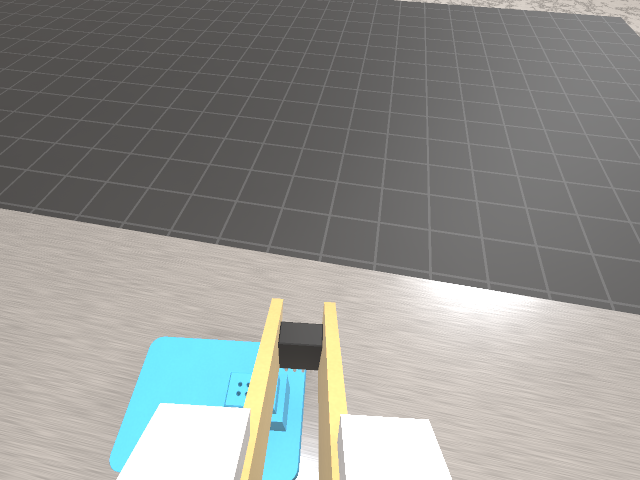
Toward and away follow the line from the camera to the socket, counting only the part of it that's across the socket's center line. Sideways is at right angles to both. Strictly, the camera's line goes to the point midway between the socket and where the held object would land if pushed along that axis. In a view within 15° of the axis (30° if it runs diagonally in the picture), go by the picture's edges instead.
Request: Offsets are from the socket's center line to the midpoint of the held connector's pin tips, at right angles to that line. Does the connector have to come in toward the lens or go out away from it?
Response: in

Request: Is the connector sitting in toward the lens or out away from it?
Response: out

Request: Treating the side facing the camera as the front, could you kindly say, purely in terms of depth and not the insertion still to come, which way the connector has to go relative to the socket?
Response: Toward the front

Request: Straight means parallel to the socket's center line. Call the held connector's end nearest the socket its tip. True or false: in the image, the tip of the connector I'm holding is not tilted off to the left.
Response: False

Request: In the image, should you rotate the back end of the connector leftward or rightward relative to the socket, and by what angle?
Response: Leftward, 3.9°

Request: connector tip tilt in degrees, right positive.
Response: -3.9

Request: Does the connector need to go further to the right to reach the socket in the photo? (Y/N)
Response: N

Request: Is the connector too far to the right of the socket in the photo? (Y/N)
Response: Y

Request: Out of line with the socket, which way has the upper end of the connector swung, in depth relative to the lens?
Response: Away from the lens

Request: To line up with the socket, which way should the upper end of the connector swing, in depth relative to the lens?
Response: Toward the lens

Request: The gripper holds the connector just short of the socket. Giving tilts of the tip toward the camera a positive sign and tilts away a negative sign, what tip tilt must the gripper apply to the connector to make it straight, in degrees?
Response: -1.8°
